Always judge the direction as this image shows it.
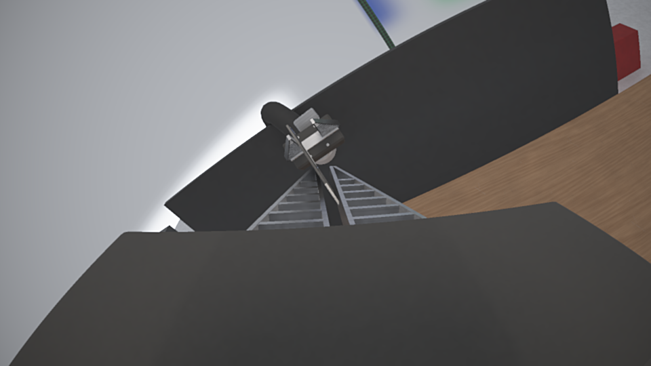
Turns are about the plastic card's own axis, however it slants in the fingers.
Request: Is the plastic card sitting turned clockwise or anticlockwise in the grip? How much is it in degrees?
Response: 30.7° anticlockwise

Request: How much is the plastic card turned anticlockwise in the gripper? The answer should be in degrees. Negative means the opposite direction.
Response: 30.7
